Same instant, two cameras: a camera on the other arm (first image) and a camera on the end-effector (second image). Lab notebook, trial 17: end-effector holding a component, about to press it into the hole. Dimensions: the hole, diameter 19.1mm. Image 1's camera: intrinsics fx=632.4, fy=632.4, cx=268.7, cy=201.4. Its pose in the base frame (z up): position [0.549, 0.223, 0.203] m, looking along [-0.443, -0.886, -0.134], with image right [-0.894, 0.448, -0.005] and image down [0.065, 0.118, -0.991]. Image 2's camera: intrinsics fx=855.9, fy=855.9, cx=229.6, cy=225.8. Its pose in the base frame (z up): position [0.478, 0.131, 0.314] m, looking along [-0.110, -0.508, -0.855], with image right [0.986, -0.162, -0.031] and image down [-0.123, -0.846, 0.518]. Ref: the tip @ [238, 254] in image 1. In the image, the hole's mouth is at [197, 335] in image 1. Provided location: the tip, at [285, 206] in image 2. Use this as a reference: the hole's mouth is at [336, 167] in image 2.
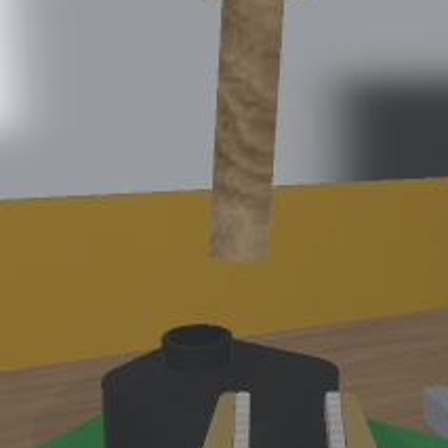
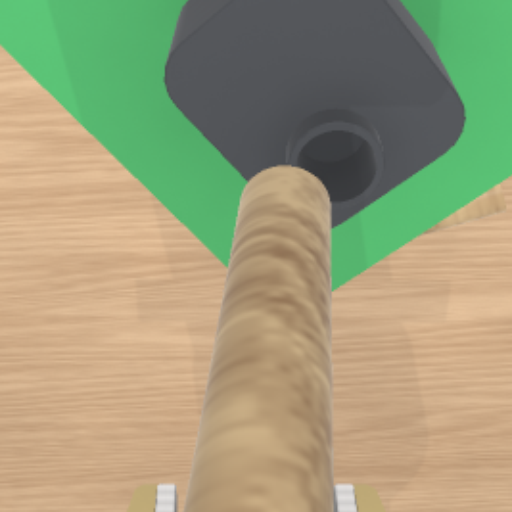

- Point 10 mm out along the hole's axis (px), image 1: [196, 305]
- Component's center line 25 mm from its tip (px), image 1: [242, 176]
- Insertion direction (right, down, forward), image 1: [0.01, 0.99, 0.13]
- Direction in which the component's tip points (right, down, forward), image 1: [-0.06, 0.99, 0.14]
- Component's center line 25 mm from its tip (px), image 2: [279, 271]
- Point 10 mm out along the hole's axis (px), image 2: [339, 187]
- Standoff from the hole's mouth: 26.6 mm
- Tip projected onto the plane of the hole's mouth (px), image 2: [282, 150]
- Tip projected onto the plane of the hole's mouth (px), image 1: [239, 335]
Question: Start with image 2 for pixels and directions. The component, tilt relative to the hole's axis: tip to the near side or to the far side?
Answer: Far side
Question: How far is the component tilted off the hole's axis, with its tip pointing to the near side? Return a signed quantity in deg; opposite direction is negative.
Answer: -2
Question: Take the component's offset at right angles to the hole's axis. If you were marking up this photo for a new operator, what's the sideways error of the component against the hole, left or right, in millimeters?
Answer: Left, 12.1 mm
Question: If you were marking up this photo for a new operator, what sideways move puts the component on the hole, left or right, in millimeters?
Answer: Right, 12.1 mm
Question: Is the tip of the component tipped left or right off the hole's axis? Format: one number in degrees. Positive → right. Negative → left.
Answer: 3
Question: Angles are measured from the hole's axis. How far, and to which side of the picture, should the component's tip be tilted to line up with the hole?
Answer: 3° to the left
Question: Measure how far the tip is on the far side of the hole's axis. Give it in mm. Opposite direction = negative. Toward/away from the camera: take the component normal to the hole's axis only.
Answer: -6.1
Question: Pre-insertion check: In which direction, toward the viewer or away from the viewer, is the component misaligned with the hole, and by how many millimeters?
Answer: Toward the viewer, 6.1 mm
